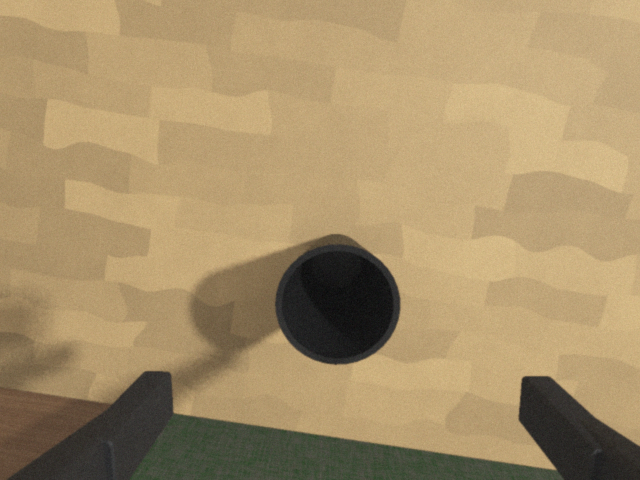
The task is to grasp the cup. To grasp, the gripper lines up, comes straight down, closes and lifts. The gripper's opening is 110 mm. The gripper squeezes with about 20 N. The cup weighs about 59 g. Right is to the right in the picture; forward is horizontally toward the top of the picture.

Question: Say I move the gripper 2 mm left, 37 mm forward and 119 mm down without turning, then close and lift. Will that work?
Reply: No
